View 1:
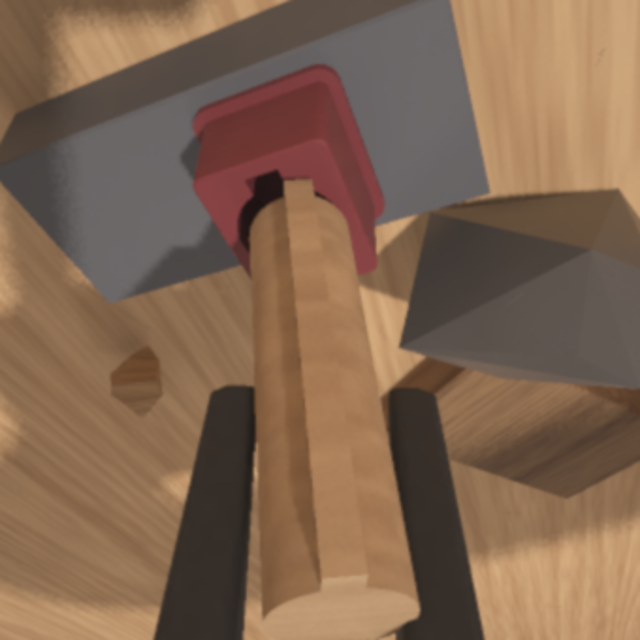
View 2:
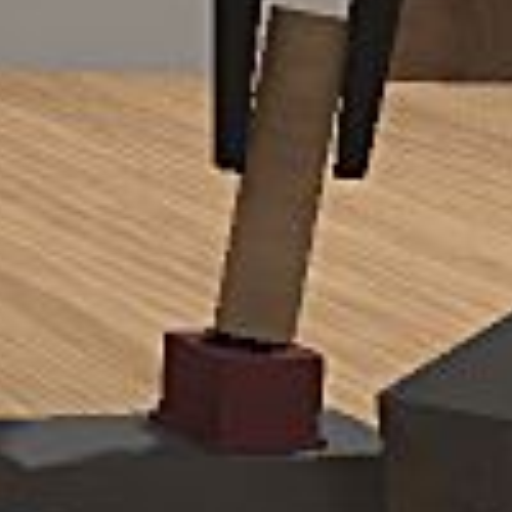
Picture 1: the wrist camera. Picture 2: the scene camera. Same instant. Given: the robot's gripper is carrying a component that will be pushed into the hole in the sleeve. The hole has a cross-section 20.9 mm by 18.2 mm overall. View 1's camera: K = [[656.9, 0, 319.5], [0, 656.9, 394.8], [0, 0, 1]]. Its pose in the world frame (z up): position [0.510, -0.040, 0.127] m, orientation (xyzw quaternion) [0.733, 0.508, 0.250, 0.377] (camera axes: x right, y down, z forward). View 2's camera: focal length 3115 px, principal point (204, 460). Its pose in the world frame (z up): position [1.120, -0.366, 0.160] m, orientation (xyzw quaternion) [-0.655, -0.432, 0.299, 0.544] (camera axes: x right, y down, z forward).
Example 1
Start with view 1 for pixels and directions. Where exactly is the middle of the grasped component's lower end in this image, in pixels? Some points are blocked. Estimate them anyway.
(299, 238)
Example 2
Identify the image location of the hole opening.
(290, 230)
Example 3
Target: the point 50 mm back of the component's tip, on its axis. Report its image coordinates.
(327, 495)
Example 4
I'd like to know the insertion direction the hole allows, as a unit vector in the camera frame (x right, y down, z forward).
[0.02, -0.81, 0.59]
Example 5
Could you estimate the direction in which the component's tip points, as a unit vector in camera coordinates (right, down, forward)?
[-0.09, -0.77, 0.63]
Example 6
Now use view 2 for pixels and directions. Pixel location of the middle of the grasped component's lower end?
(253, 333)
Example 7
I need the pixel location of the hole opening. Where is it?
(244, 342)
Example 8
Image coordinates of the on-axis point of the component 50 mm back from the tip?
(298, 88)
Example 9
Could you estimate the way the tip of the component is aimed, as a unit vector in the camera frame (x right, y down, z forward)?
[-0.17, 0.97, 0.17]
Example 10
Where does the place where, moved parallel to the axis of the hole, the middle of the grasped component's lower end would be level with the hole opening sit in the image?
(252, 343)
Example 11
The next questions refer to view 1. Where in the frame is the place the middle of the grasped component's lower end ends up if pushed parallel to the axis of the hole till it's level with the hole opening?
(299, 230)
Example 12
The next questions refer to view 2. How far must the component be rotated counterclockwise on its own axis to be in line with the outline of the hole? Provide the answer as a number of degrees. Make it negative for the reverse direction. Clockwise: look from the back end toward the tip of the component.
21
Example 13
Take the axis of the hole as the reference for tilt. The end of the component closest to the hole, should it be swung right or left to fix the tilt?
It should be swung right.
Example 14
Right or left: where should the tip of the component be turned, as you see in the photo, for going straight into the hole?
right
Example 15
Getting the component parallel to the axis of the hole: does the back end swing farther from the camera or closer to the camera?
Closer
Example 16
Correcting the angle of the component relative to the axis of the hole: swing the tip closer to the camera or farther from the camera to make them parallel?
Farther
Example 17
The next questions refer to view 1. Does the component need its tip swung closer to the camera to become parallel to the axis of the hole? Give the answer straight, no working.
Yes
